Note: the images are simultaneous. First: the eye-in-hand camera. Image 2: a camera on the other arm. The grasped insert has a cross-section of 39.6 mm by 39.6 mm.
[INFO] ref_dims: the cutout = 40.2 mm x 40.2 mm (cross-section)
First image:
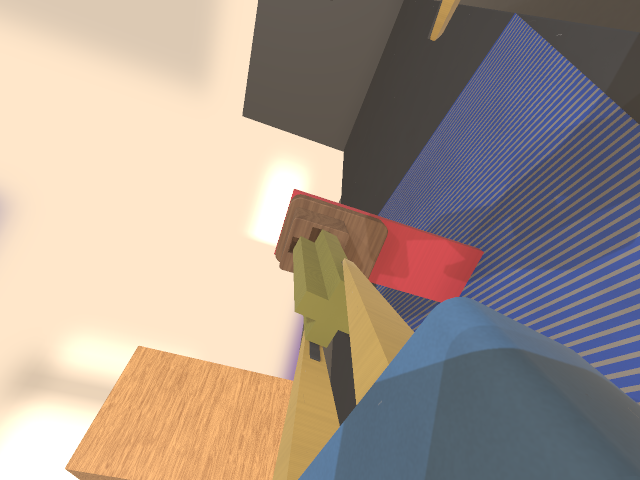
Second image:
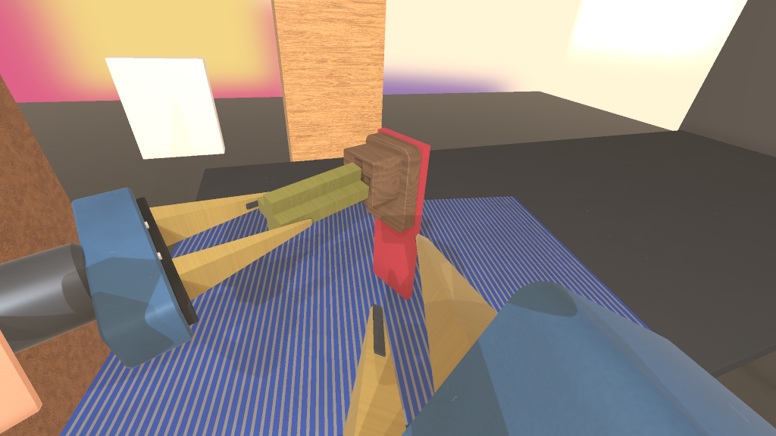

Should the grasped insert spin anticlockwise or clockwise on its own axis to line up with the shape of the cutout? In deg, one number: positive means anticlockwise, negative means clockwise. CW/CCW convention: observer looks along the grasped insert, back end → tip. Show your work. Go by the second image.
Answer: Across its tip, its midline runs from (354,197) to (357,165)
Matched to the cutout, that would run from (356,199) to (354,164)
So it's rolled about 10° clockwise
So: +10

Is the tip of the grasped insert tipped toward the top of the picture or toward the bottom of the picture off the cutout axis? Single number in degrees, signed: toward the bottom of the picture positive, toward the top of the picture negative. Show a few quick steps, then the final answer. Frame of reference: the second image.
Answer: Tip at (355,182)
50 mm back along its center line: (312,199)
If it were straight, that would be at (311,196)
The difference has a component of 3.7 px toward the bottom of the picture
At about 1.11 px/mm, that's 3.7 / 1.11 = 3.3 mm
Its back end leans asin(3.3 / 50) = 4° that way, so its tip points toward the top of the picture
So: -4
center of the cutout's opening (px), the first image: (313,251)
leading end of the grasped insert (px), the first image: (317,253)
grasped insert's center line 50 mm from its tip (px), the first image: (324,280)
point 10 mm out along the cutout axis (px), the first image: (314,256)
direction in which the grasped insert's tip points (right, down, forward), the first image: [-0.10, -0.32, 0.94]
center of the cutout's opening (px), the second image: (357,178)
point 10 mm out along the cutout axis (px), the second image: (349,180)
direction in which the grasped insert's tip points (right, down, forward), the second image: [0.72, -0.38, 0.57]
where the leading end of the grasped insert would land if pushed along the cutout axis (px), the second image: (358,181)
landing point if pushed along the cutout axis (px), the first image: (317,251)
